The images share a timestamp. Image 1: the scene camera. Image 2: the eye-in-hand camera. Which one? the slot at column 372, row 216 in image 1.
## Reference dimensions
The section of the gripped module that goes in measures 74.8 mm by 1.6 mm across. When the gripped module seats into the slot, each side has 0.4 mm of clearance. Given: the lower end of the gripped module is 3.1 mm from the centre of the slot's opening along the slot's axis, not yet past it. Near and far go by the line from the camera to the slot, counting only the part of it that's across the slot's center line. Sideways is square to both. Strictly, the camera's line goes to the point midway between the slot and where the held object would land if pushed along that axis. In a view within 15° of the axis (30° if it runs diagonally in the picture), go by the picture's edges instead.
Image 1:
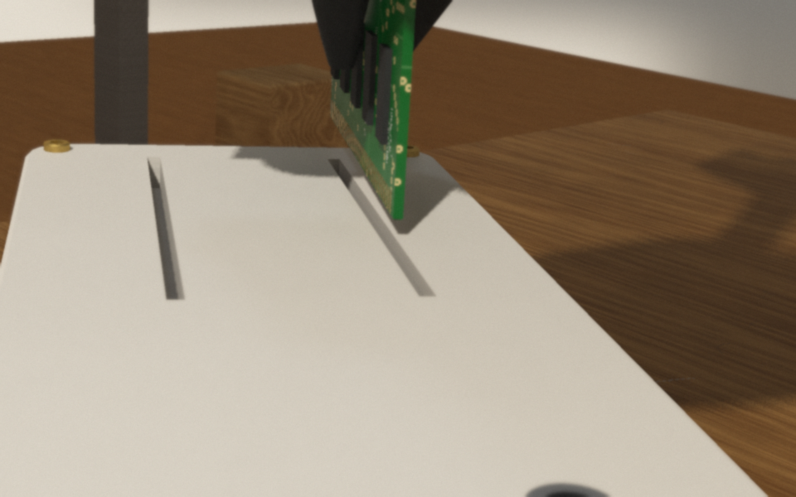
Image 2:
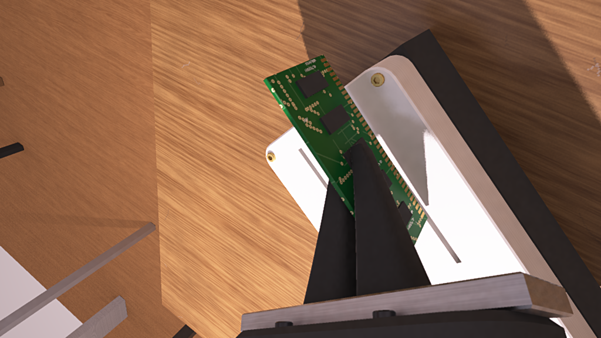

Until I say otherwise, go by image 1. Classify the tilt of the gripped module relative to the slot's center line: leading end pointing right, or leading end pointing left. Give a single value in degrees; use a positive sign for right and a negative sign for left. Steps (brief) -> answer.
Leading end at [361, 160]
20 mm back along its center line: [366, 50]
If it were straight, that would be at [367, 50]
The difference has a component of 1.6 px left
At about 5.66 px/mm, that's 1.6 / 5.66 = 0.3 mm
Its tail end leans asin(0.3 / 20) = 1° that way, so its leading end points right
Final answer: +1
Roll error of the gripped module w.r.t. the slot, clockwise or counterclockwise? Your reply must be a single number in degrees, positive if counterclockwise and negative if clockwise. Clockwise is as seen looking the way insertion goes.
-2
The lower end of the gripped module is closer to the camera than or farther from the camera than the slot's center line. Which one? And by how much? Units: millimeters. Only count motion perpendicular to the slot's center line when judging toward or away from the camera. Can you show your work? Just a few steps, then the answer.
Image 1: leading end at [361, 160], slot at [372, 216]
Image 2: leading end at [375, 139], slot at [407, 188]
Let g be the gap along the axis, d the offset away from image 1's camera, and s the offset to the right in image 1
s ≈ -2.6 mm
In image 1 it looks 9.9 mm out along the axis: 0.96 g + 0.28 d = 9.9
In image 2 it looks -10.7 mm out along the axis: 0.55 g - 0.57 d - 0.6 s = -10.7
Solving: g = 3.2 mm, d = 24.6 mm
Final answer: 24.6 mm farther
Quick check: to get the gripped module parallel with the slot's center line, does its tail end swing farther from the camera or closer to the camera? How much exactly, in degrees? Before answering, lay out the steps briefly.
If it were straight, the gripped module would be seen about 76° from end-on
It's seen about 76° from end-on
Its tail end leans 76 - 76 = 0°
Final answer: 0°
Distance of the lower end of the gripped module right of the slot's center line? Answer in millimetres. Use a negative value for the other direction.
-2.6
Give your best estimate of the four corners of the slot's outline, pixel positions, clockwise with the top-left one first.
[327, 160], [340, 160], [435, 294], [418, 294]
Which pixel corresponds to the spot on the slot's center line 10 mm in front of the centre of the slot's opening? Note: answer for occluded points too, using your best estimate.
[376, 156]
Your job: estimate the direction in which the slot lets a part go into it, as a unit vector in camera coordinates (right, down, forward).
[-0.07, 0.95, 0.31]
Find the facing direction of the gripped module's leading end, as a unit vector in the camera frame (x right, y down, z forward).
[-0.05, 0.95, 0.31]
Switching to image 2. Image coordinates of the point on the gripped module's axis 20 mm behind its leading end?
[354, 160]
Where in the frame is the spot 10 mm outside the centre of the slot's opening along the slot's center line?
[400, 201]
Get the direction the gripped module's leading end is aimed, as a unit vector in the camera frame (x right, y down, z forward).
[0.52, -0.44, 0.73]
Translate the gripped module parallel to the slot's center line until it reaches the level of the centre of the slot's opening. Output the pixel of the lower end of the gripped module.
[378, 136]
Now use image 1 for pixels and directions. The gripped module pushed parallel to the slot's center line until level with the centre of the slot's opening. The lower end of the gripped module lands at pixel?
[360, 177]
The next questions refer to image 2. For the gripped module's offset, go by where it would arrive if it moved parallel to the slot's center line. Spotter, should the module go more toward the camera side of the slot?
No
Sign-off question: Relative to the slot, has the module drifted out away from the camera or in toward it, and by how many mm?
In toward the camera, 12.2 mm
